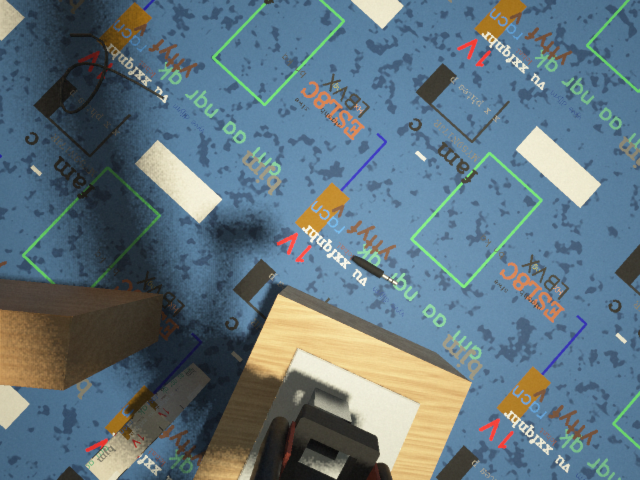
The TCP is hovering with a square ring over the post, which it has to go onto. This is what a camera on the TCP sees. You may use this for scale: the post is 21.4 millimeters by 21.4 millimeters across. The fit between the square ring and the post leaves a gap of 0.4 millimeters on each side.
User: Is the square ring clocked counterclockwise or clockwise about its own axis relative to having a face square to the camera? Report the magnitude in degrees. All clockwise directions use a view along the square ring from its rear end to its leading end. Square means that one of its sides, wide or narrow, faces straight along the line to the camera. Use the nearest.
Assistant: clockwise, 20.1°

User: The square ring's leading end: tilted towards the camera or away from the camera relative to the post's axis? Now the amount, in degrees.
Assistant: towards, 9.9°

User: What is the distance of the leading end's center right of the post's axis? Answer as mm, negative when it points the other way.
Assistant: 0.0

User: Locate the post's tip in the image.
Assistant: [324, 432]

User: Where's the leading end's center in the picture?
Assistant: [324, 451]

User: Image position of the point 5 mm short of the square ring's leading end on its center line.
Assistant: [324, 460]

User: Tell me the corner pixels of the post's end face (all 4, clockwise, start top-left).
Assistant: [314, 405], [351, 422], [334, 460], [297, 443]

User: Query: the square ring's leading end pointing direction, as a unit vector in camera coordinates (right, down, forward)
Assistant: [0.07, -0.14, 0.99]

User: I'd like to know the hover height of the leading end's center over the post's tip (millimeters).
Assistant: 13.8 mm

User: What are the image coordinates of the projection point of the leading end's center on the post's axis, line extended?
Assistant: [324, 451]

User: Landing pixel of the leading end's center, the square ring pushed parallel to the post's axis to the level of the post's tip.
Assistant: [324, 432]
